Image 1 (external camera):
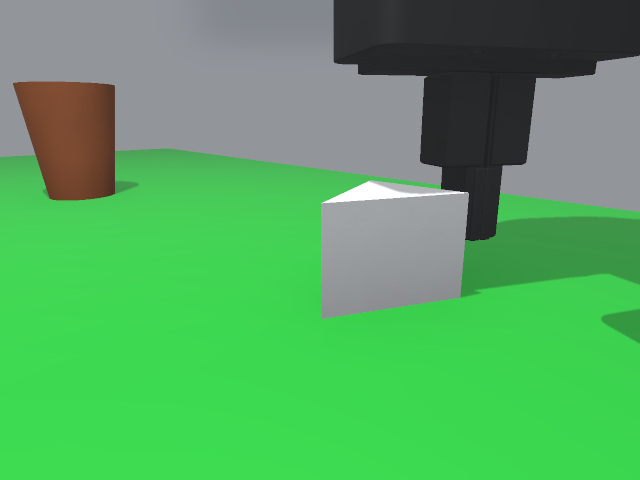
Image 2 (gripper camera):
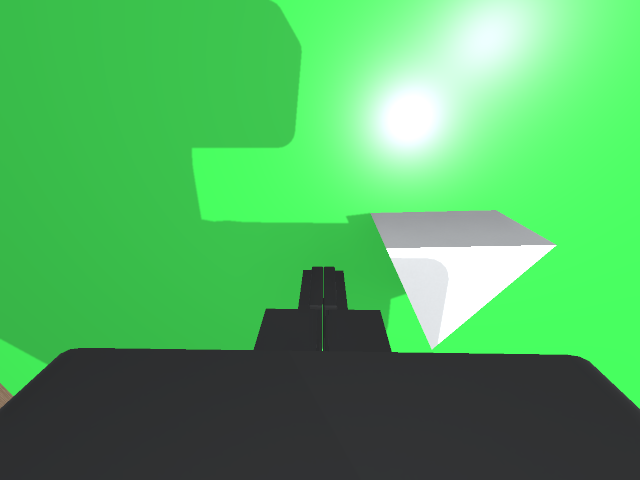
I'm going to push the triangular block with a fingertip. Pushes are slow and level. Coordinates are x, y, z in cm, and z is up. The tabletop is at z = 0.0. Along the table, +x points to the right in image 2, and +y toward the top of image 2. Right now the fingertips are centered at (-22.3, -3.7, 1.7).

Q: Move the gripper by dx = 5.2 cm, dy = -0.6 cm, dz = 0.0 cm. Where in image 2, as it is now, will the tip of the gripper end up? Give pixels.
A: (435, 299)

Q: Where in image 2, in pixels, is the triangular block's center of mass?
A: (437, 259)

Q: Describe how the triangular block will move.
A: It slides, and turns counterclockwise by about 40° (seen from above).
